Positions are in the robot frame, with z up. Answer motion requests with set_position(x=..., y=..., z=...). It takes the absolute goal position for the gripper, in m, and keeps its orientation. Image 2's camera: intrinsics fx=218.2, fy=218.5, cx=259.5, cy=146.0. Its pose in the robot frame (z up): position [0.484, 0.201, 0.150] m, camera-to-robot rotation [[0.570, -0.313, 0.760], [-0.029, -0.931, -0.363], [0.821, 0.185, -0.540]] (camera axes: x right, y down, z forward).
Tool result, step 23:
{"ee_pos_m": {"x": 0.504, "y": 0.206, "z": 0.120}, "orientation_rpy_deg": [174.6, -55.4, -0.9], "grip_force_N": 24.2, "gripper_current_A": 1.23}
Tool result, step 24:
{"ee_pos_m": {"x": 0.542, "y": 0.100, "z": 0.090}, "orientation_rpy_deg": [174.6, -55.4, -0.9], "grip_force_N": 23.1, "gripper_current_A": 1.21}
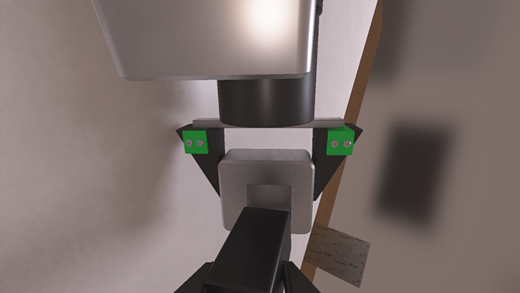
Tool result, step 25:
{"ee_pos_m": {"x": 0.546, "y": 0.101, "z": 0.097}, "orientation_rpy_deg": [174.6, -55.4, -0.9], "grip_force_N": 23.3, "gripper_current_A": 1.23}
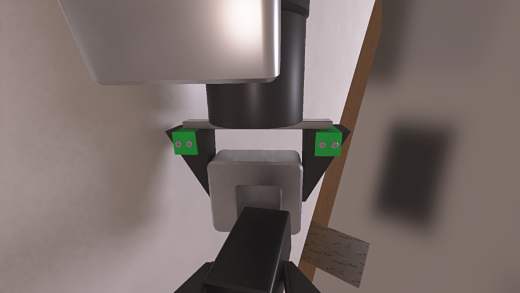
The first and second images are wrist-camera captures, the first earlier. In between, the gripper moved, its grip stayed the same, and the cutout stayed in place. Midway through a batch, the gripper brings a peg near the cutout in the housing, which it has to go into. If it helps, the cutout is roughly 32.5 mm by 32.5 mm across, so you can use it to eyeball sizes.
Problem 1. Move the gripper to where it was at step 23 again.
set_position(x=0.504, y=0.206, z=0.120)

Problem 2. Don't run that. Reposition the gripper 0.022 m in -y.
set_position(x=0.546, y=0.079, z=0.097)
